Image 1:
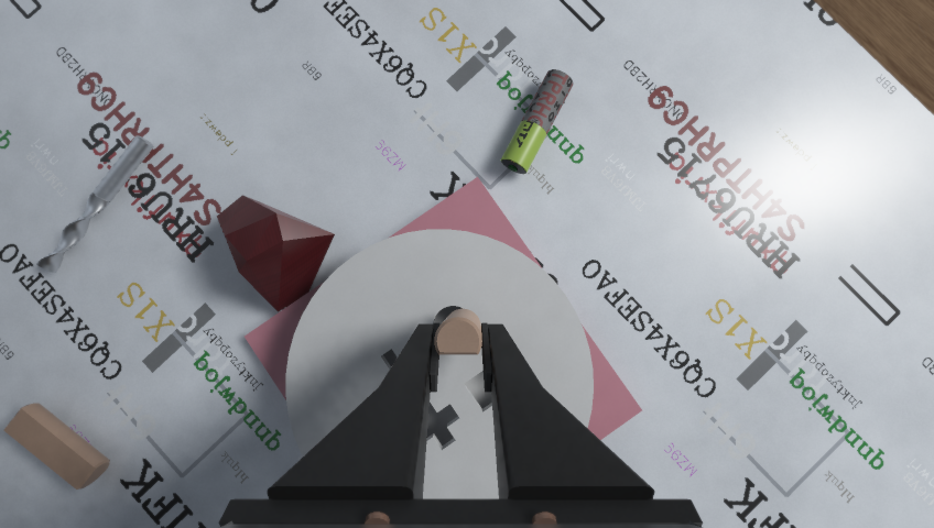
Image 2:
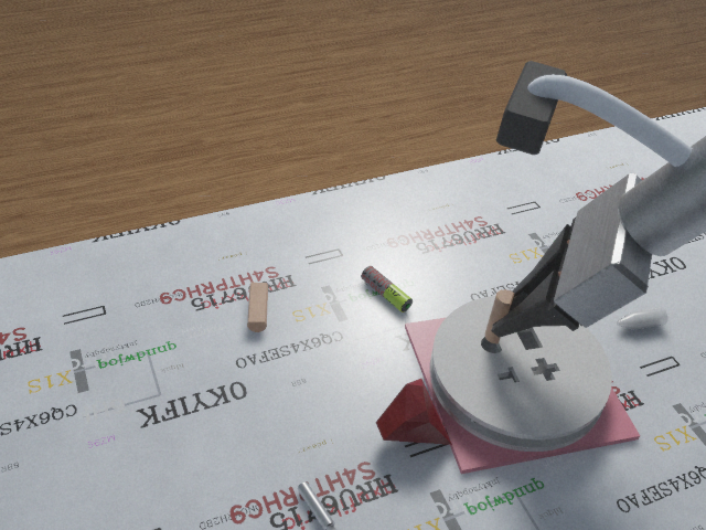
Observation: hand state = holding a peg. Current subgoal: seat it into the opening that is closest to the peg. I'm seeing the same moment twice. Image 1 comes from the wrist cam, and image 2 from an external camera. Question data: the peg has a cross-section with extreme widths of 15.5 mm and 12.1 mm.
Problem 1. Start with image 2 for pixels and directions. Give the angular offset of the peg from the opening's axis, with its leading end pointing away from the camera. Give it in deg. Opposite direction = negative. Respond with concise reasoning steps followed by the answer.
Leading end at (494, 336)
30 mm back along its center line: (502, 310)
If it were straight, that would be at (501, 309)
The difference has a component of 1.0 px closer to the camera
At about 0.97 px/mm, that's 1.0 / 0.97 = 1.0 mm
Its rear end leans asin(1.0 / 30) = 2° that way, so its leading end points farther from the camera
Answer: 2
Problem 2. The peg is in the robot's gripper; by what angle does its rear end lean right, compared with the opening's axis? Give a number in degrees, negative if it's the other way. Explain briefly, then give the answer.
Leading end at (494, 336)
30 mm back along its center line: (502, 310)
If it were straight, that would be at (501, 309)
The difference has a component of 0.9 px right
At about 1.39 px/mm, that's 0.9 / 1.39 = 0.6 mm
Its rear end leans asin(0.6 / 30) = 1° that way, so its leading end points left
Answer: 1
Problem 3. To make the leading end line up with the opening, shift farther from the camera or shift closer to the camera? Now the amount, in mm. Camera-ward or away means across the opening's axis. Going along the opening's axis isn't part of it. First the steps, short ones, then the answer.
Leading end at (494, 336), opening at (492, 344)
Gap along the axis ≈ 4.5 mm
Pushed straight in, it lands at (493, 340)
Its miss has a component of 4.2 px farther from the camera
Scale that way ≈ 0.97 px/mm
Offset = 4.2 / 0.97 = 4.3 mm
Answer: 4.3 mm closer
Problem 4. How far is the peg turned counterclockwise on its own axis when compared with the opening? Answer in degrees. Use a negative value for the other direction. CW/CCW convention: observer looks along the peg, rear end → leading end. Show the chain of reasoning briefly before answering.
Across its leading end, its midline runs from (488, 334) to (501, 338)
Matched to the opening, that would run from (488, 337) to (500, 335)
So it's rolled about 35° clockwise
Answer: -35
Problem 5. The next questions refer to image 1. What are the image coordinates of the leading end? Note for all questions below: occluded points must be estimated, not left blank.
(462, 326)
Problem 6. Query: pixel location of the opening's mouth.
(453, 326)
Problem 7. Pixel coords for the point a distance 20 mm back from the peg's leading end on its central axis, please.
(461, 332)
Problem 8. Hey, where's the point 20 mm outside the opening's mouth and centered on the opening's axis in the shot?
(451, 330)
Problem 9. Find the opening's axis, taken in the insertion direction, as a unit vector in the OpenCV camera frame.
[0.01, 0.06, 1.00]
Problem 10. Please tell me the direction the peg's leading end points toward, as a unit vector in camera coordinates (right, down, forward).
[0.04, 0.04, 1.00]
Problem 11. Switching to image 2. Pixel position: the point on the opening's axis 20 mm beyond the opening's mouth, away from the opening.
(497, 326)
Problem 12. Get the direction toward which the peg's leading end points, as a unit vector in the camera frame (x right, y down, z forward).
[-0.06, 0.69, 0.72]
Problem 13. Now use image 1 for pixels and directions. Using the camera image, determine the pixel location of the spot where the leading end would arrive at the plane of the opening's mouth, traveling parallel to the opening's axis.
(462, 325)
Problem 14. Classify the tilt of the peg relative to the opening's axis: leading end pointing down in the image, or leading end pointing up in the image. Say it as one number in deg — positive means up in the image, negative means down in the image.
1
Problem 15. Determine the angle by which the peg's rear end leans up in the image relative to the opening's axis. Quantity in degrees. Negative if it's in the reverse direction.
-1
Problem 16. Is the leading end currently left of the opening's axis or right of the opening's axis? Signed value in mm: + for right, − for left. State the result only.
4.3
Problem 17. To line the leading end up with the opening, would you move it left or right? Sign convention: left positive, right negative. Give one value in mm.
4.3
